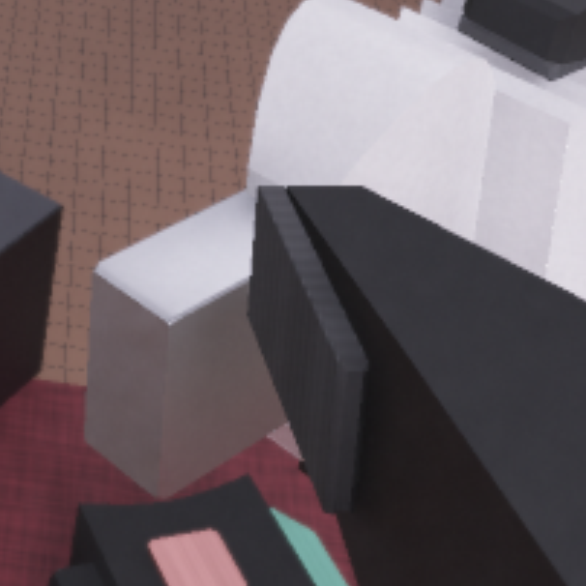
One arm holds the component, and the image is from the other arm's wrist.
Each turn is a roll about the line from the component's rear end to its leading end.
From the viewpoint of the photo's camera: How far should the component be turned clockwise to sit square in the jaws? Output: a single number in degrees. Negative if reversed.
+5

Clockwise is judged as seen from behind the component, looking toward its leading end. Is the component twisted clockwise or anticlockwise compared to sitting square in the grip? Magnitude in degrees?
5° clockwise

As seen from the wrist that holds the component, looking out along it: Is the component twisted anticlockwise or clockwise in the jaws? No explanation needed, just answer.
clockwise

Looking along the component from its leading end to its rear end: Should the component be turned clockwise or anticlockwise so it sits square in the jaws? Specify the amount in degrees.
5° clockwise
